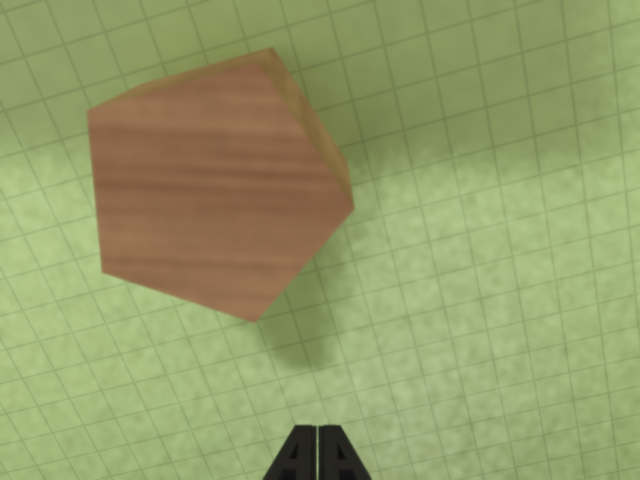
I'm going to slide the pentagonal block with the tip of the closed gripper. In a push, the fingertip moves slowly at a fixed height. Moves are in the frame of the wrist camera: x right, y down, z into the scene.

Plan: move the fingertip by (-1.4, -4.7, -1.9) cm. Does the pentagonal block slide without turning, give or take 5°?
Yes.

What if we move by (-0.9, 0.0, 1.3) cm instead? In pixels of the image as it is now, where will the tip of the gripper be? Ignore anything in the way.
(281, 417)
